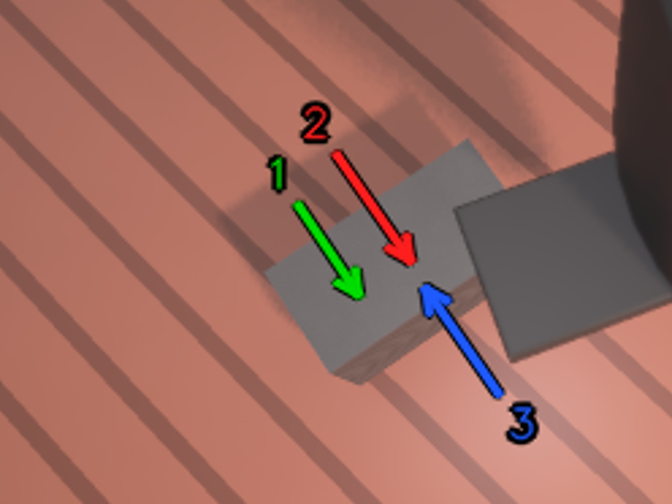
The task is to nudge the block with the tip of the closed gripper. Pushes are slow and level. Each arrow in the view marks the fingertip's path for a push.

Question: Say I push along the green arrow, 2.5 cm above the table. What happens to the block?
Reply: It slides, and turns counterclockwise by about 30° (seen from above).
